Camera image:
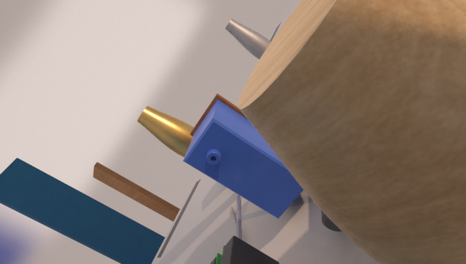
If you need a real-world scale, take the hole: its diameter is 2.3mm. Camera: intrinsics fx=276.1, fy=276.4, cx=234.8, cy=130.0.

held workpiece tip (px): [238, 194]
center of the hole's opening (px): [213, 158]
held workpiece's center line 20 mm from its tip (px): [239, 230]
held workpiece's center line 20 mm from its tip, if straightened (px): [239, 225]
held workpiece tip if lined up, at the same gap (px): [213, 160]
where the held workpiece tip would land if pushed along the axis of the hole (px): [238, 193]
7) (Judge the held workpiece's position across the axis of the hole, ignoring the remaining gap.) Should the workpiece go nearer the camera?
Yes
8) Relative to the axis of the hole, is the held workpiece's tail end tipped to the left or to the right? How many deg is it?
0°
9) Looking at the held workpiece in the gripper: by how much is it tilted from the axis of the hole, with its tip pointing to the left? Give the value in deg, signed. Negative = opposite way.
0
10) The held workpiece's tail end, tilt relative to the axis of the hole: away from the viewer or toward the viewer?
away
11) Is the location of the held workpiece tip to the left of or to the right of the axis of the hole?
right
